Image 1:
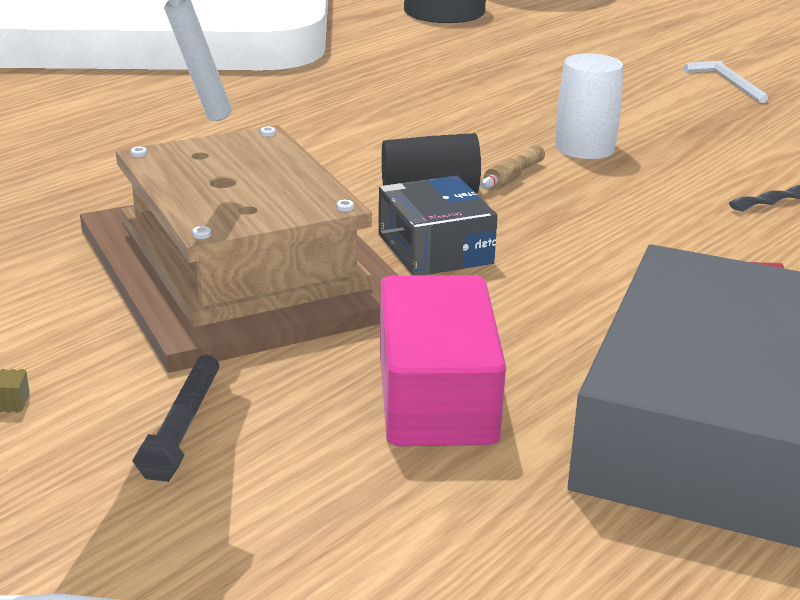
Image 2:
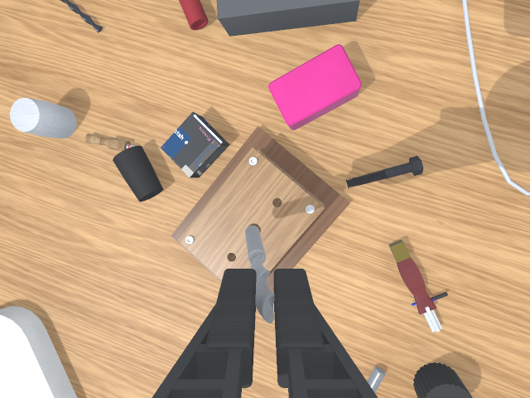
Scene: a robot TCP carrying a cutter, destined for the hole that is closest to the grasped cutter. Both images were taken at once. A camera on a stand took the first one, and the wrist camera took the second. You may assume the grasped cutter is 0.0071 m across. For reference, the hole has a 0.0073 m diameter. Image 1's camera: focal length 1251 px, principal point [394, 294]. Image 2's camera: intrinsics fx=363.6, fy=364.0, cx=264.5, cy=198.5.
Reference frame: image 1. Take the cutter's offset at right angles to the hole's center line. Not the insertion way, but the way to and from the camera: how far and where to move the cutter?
4.1 mm farther from the camera

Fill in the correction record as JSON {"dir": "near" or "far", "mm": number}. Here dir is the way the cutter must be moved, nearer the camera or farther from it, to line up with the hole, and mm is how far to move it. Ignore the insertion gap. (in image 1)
{"dir": "far", "mm": 4.1}

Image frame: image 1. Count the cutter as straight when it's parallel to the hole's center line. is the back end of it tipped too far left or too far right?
left

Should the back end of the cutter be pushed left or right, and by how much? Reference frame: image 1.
Right, 16°

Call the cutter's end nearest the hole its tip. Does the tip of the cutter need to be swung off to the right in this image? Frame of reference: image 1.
No.

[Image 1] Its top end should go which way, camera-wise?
Away from the camera.

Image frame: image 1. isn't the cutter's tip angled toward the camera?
no
